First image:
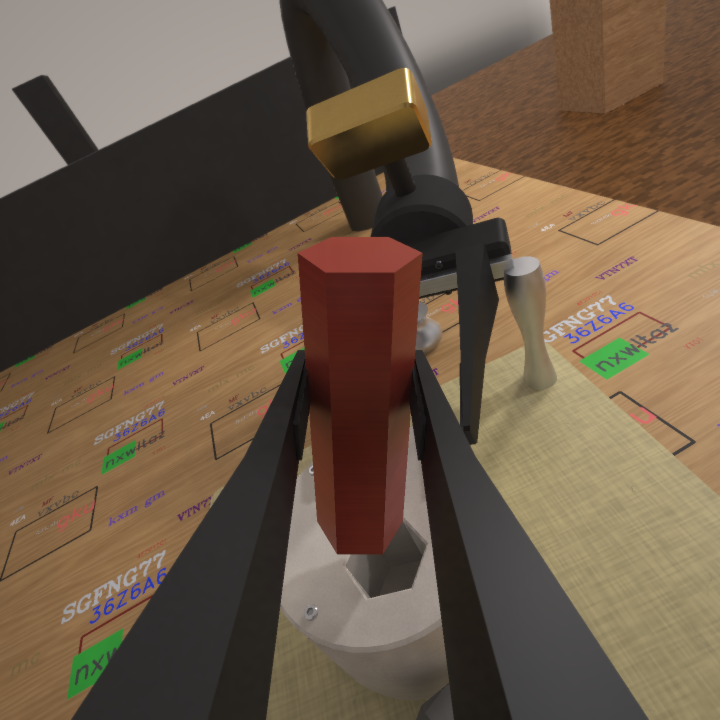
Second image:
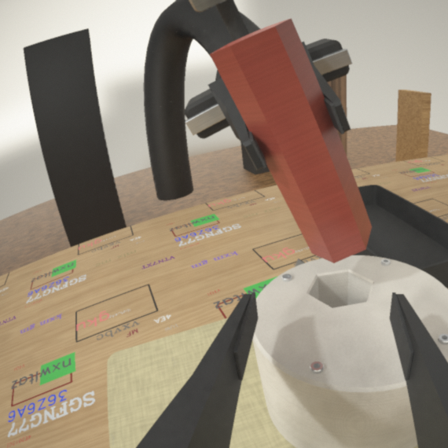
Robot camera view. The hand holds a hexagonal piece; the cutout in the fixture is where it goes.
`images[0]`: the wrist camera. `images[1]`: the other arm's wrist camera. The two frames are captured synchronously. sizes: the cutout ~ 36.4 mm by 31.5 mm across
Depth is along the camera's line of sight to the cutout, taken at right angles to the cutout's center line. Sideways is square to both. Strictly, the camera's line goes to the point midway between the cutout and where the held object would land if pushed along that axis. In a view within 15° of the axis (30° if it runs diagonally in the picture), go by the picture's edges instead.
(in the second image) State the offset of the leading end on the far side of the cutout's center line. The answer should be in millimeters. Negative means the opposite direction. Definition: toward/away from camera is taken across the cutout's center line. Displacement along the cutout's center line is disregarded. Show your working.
The second image: leading end at [341, 240], cutout at [341, 287]
The first image: leading end at [359, 521], cutout at [384, 554]
Let g be the gap along the axis, d the offset away from the second image's camera, and s the offset to the right in the second image
s ≈ 0.4 mm
In the second image it looks 23.7 mm out along the axis: 0.83 g + 0.56 d = 23.7
In the first image it looks 15.0 mm out along the axis: 0.54 g - 0.62 d + 0.57 s = 15.0
Solving: g = 28.1 mm, d = 0.7 mm
=> 0.7
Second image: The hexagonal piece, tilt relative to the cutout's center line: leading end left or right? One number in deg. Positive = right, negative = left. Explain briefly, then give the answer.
Leading end at [341, 240]
50 mm back along its center line: [305, 155]
If it were straight, that would be at [341, 141]
The difference has a component of 35.3 px left
At about 2.29 px/mm, that's 35.3 / 2.29 = 15.4 mm
Its back end leans asin(15.4 / 50) = 18° that way, so its leading end points right
=> 18
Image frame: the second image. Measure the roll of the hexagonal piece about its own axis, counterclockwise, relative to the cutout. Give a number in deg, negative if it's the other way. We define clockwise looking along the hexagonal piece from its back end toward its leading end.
-2
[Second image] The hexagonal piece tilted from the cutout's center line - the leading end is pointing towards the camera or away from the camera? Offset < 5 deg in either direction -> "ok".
Away
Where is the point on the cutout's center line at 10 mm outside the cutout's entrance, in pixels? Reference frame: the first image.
[376, 543]
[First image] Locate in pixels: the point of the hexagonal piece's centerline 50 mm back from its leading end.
[359, 420]
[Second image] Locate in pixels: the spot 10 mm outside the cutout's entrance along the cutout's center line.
[341, 271]
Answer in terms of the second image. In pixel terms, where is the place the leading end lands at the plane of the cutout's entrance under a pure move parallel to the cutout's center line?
[341, 286]
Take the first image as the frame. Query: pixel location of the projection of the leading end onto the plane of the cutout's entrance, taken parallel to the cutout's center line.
[383, 556]
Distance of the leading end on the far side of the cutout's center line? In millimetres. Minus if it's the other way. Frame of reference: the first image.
-0.2
